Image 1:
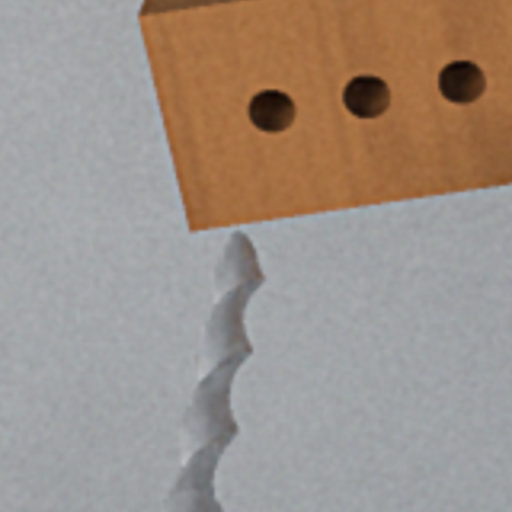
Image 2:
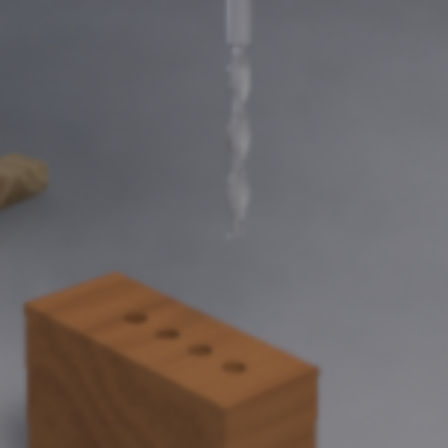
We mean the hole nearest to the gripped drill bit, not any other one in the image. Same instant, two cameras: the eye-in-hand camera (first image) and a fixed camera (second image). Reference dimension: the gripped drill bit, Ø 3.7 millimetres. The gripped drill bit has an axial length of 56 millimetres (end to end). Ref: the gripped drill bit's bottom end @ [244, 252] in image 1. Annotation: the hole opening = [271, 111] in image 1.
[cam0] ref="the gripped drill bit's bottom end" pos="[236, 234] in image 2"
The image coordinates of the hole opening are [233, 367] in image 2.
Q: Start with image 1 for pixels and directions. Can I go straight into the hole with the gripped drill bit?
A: Yes. It's lined up and straight, so push it straight in.
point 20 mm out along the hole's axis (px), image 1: [248, 232]
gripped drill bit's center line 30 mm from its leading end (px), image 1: [194, 505]
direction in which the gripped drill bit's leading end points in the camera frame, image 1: [0.00, -0.34, 0.94]
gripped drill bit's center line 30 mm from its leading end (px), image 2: [239, 48]
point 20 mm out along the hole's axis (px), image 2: [235, 251]
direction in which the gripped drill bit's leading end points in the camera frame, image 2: [-0.02, 0.94, 0.35]
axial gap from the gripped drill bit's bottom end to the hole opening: 22.8 mm
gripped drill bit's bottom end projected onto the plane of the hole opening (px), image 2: [233, 367]
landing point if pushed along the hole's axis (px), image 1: [271, 111]
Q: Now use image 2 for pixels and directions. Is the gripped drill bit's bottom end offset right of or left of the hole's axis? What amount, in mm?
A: 0.0 mm
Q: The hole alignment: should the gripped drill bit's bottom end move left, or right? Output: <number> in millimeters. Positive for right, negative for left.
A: 0.0
